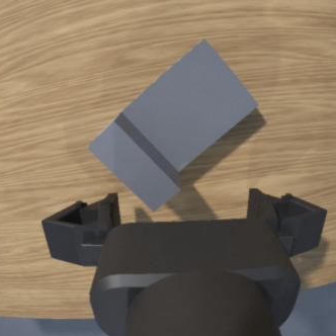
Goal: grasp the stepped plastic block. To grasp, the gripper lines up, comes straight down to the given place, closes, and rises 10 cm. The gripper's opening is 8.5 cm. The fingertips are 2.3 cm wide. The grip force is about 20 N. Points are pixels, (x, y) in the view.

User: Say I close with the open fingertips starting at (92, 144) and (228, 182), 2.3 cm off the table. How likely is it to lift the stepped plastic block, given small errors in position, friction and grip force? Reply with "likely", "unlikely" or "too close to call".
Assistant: too close to call
